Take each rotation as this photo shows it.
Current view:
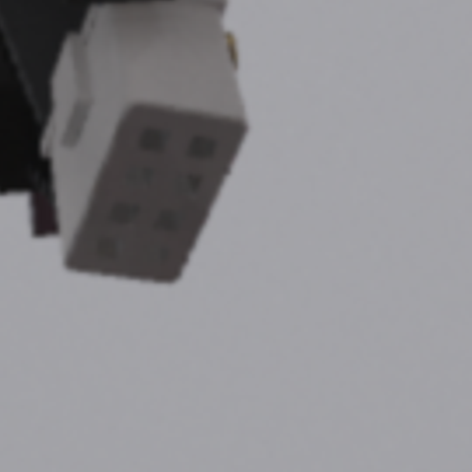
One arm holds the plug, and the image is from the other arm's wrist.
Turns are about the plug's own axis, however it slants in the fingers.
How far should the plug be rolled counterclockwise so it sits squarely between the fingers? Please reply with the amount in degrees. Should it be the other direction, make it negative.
19
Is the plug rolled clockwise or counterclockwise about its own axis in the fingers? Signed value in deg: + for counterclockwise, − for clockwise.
-19
